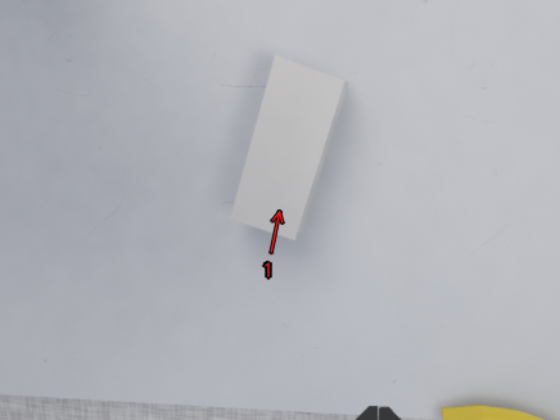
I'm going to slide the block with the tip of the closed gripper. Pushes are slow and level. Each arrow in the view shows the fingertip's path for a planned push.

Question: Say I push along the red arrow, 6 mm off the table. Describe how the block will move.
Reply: It slides along with almost no turn.
